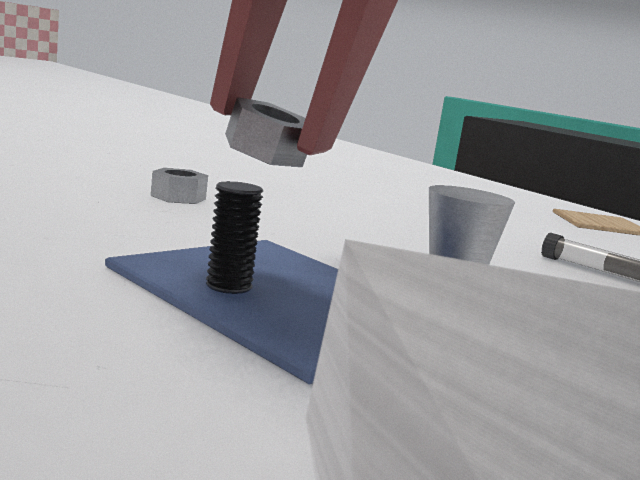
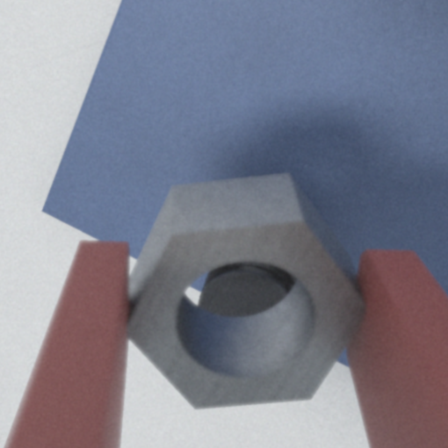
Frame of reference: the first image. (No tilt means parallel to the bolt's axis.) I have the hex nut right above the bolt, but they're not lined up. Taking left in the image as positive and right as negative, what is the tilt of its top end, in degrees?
-11°
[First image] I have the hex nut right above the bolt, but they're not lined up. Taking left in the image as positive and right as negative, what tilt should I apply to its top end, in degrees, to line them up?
11°
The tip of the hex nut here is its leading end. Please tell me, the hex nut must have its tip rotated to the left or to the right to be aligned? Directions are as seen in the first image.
To the right.
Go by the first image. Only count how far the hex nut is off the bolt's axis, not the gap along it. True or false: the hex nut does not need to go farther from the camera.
True
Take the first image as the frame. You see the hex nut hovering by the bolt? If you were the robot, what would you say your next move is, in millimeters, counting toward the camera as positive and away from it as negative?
+13.1 mm
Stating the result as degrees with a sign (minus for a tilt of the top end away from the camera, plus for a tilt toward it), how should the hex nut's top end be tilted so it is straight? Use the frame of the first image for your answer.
-7°
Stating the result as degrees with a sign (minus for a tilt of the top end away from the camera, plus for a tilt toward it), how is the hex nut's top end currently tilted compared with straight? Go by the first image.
+7°
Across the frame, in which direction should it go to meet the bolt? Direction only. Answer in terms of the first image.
left
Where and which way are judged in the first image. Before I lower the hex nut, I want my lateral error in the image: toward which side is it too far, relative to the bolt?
The right.
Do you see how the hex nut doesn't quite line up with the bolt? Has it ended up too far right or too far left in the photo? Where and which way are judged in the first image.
It's ended up too far right.
